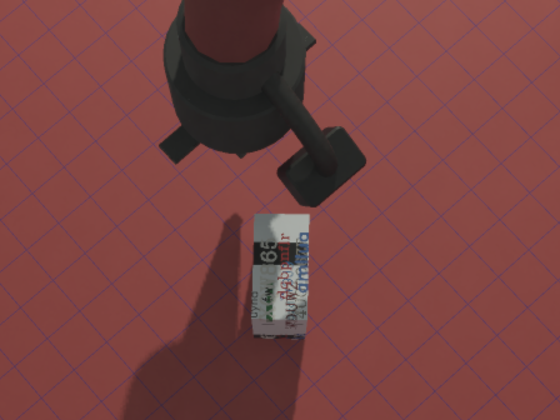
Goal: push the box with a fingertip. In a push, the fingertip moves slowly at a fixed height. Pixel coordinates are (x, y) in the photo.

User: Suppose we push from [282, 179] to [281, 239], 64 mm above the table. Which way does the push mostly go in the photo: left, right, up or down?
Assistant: down

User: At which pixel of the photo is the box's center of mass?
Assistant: [280, 278]

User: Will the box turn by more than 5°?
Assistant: No.
